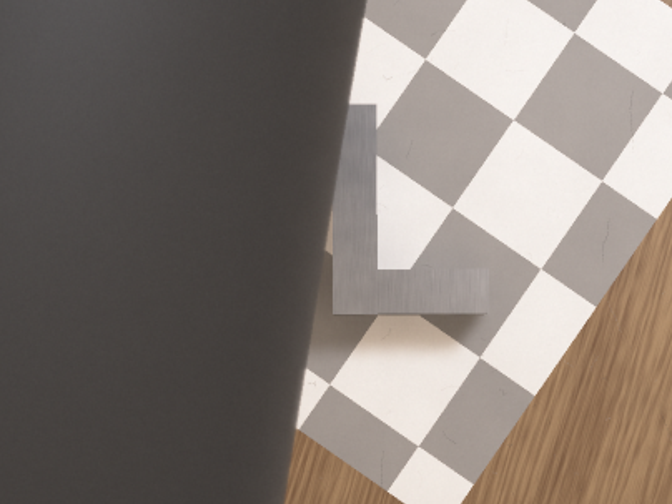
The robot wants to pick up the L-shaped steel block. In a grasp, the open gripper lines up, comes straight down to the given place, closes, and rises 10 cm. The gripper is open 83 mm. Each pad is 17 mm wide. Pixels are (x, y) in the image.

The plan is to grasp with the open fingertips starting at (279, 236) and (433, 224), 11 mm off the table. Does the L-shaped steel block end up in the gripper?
Yes
